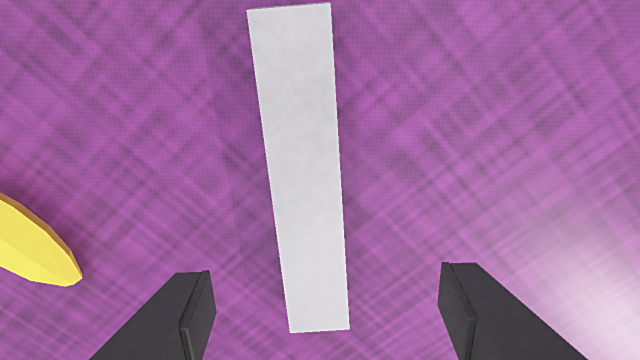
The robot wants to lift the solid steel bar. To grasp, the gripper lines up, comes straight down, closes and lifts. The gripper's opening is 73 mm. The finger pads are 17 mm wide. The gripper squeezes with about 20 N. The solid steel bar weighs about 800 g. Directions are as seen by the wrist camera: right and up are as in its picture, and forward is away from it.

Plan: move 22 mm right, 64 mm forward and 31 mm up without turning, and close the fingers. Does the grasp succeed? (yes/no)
no
